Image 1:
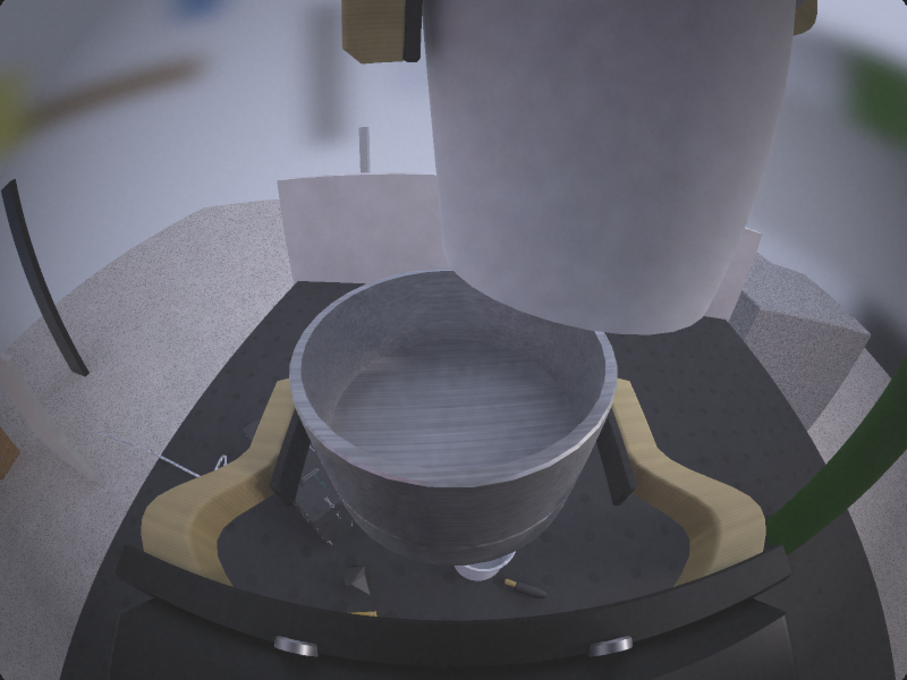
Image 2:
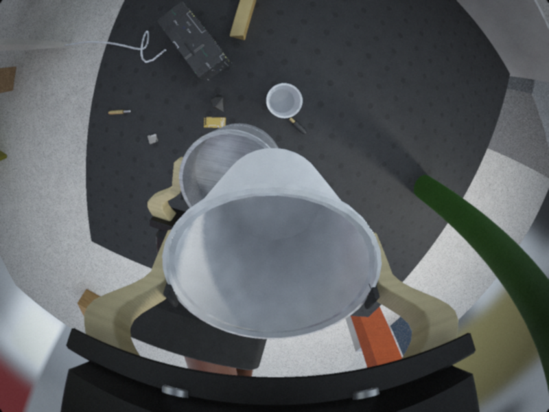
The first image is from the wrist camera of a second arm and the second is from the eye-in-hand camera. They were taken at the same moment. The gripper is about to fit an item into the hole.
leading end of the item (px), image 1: (580, 251)
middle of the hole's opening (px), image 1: (453, 336)
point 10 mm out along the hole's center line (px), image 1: (452, 283)
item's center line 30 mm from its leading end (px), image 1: (604, 66)
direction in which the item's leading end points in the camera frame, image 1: [0.00, 0.78, 0.62]
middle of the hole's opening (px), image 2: (229, 184)
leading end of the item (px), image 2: (272, 199)
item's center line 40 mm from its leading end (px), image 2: (271, 264)
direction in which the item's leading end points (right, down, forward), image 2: [0.00, -0.48, 0.88]
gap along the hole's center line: 13.7 mm
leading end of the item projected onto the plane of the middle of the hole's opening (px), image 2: (272, 187)
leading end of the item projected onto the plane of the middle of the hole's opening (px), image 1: (567, 320)
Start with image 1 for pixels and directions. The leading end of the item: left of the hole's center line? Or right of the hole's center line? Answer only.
right
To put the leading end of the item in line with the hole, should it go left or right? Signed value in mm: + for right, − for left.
-19.6
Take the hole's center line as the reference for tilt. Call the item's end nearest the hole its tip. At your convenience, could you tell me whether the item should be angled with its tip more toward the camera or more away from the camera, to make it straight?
Toward
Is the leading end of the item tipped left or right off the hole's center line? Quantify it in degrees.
left, 1°
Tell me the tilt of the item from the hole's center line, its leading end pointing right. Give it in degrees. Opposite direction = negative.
-1
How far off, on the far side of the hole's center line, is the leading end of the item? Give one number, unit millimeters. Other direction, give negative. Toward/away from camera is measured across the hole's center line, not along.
9.3
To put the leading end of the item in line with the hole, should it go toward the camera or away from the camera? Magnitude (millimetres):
toward, 9.3 mm
